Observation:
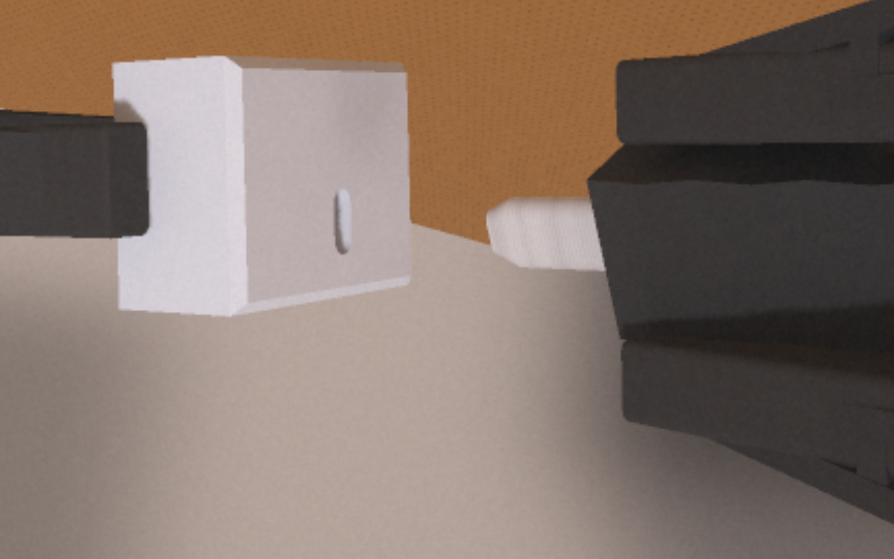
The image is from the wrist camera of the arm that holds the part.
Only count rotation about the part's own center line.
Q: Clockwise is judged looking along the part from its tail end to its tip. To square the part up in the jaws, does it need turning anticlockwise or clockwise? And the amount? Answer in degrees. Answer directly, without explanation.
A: 22° clockwise

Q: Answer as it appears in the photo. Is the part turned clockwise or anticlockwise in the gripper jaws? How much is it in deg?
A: 22° anticlockwise

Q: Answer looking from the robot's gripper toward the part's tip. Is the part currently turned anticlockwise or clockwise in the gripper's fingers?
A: Anticlockwise
